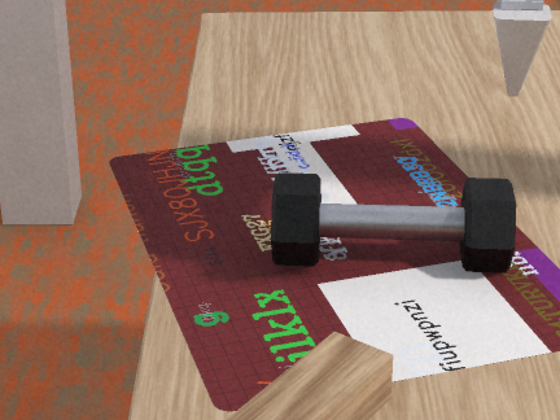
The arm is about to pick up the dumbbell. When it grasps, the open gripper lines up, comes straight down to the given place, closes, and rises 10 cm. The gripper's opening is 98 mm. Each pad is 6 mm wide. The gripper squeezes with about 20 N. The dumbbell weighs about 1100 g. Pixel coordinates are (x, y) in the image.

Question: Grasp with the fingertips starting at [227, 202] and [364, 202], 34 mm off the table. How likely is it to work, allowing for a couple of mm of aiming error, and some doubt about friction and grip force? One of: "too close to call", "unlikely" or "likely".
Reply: too close to call
